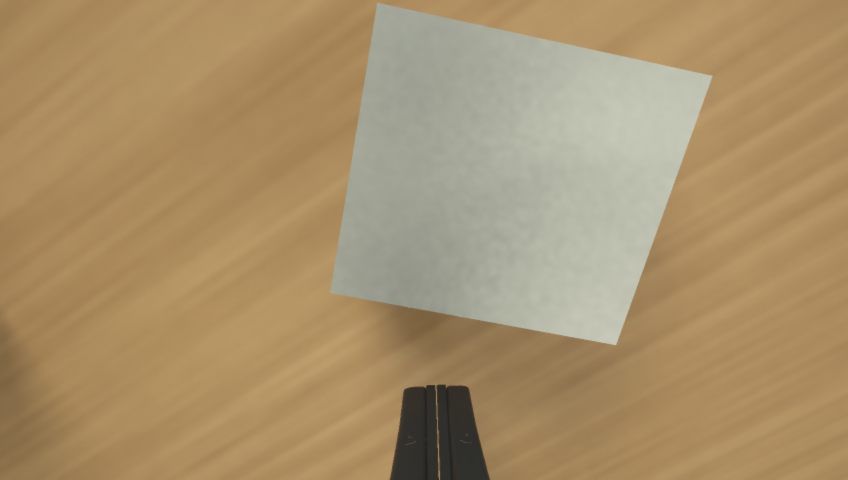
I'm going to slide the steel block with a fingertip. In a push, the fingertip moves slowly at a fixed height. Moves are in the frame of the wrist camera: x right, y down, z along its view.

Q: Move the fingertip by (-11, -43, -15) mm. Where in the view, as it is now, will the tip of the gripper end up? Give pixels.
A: (369, 159)

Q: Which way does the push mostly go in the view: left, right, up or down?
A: up

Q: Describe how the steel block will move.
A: It slides, and turns clockwise by about 35° (seen from above).
